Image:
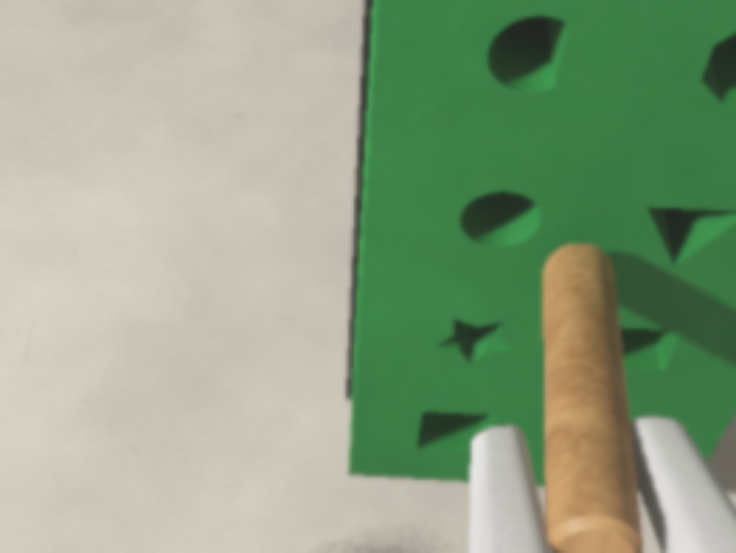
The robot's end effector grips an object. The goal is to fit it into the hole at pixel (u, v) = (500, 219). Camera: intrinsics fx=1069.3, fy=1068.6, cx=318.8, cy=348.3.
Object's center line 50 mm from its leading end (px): (590, 485)
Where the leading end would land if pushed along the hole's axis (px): (576, 247)
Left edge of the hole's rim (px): (460, 223)
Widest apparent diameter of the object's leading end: 56 px
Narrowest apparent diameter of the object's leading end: 46 px

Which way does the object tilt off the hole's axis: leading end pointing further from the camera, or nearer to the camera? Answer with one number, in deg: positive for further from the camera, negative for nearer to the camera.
19
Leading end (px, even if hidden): (578, 269)
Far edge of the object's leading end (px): (579, 292)

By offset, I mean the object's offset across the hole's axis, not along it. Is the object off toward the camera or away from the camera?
away from the camera

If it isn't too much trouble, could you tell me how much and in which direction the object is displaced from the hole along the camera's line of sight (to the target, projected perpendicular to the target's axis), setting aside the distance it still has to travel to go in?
8.1 mm away from the camera
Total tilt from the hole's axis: 19°
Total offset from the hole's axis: 13.9 mm
